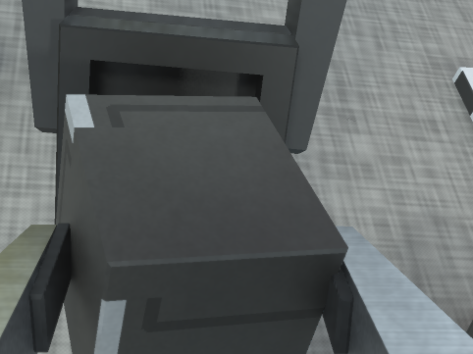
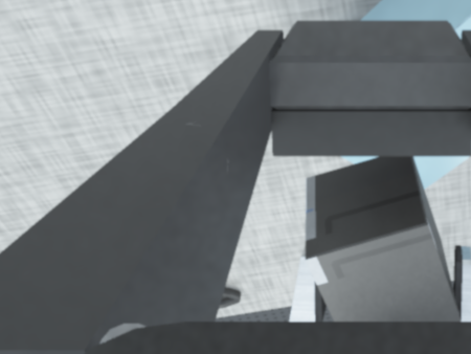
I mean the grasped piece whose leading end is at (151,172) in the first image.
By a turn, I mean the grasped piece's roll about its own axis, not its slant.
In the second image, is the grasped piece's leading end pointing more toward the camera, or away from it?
Toward
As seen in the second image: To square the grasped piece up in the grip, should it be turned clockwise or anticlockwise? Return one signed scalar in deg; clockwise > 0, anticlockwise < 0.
10
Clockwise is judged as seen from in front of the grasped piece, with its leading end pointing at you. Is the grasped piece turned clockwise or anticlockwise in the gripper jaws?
Anticlockwise
